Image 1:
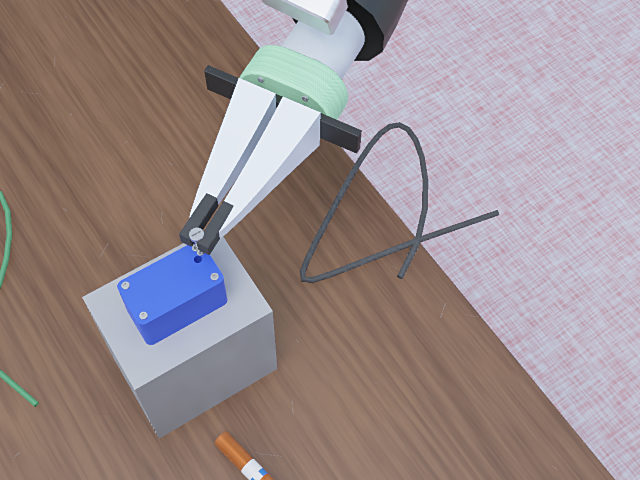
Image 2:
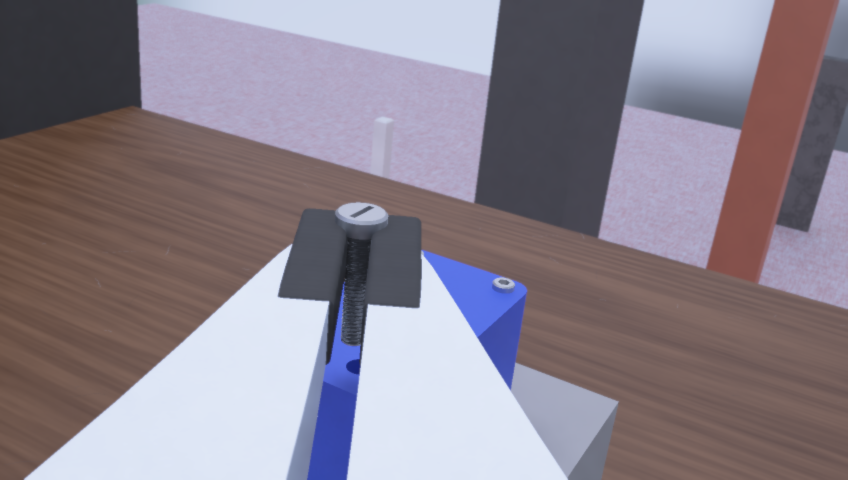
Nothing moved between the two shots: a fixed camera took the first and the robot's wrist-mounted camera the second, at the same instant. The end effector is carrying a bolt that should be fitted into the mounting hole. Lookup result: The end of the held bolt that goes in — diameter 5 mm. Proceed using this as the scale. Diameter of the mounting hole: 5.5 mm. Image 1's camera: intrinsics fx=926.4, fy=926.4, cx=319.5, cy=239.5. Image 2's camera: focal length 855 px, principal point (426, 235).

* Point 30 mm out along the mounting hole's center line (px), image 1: (193, 238)
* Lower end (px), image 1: (200, 252)
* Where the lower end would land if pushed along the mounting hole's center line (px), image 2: (350, 372)
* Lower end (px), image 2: (353, 340)
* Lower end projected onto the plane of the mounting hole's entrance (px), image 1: (201, 257)
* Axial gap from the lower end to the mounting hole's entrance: 7 mm
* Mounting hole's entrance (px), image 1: (197, 259)
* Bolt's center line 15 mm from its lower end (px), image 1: (198, 242)

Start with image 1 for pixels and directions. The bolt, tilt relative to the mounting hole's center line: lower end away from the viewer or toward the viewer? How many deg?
0°
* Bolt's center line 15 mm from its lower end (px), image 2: (358, 269)

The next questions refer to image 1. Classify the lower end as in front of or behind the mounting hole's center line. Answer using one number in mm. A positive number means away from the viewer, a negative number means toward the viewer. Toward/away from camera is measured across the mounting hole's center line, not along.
1

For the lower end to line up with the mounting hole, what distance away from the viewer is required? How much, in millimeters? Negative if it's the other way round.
-1
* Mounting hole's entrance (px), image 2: (359, 366)
